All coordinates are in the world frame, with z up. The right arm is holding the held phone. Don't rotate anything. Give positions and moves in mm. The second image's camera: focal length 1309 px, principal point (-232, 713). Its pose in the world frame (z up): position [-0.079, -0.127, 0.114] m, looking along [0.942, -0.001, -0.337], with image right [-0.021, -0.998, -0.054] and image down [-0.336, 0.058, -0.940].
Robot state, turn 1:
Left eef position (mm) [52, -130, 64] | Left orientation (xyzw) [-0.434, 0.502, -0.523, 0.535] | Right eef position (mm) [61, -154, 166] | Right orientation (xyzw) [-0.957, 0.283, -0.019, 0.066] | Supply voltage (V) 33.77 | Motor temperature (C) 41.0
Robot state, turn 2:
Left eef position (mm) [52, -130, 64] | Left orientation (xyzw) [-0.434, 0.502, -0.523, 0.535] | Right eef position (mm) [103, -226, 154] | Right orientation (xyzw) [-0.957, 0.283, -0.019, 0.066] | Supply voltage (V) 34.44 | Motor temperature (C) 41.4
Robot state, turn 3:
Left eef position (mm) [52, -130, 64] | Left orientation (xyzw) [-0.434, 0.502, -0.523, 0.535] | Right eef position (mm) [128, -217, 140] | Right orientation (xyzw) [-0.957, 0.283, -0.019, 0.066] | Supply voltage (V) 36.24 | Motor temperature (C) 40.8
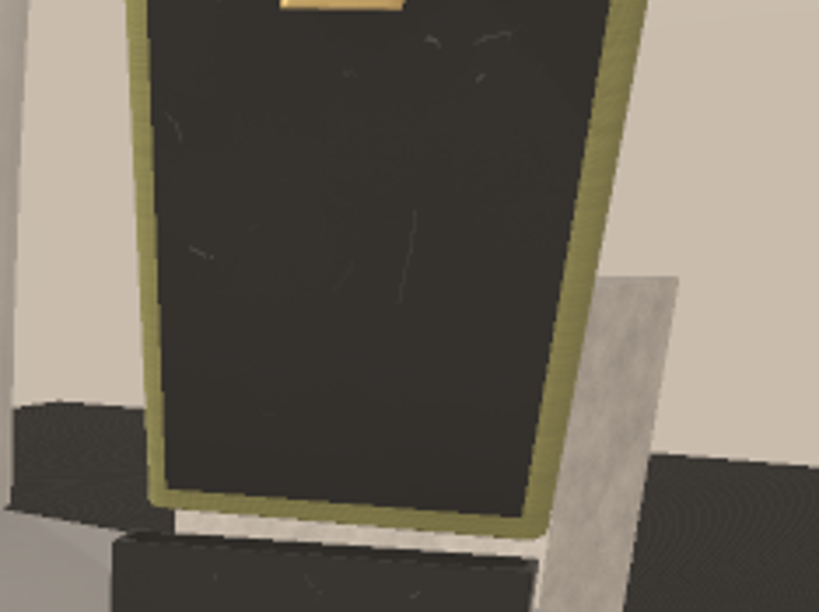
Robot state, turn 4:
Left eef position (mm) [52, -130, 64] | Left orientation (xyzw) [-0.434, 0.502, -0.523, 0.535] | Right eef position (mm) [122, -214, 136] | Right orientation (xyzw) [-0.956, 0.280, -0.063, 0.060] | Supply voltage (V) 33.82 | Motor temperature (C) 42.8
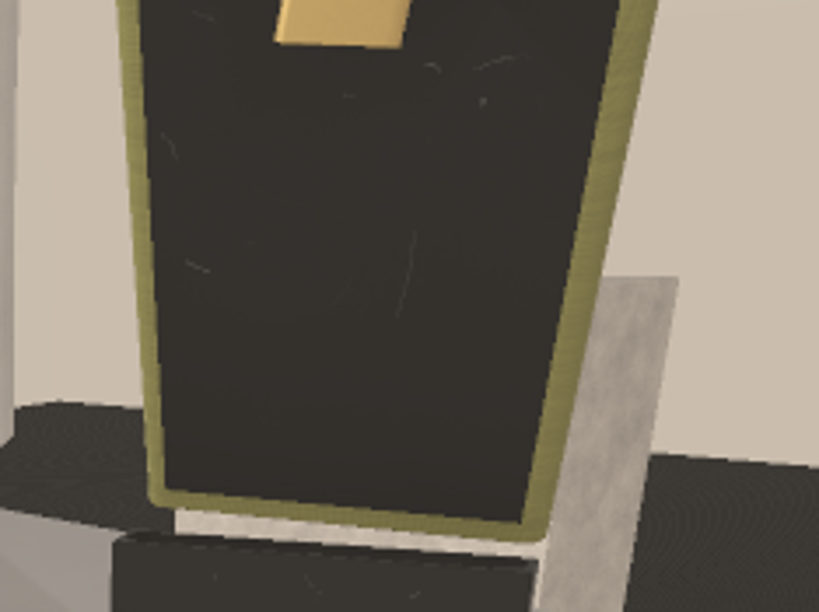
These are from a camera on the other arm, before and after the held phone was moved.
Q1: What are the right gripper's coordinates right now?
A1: [122, -214, 136]

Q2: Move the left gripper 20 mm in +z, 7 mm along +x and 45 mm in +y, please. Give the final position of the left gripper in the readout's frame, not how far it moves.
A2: [59, -85, 84]
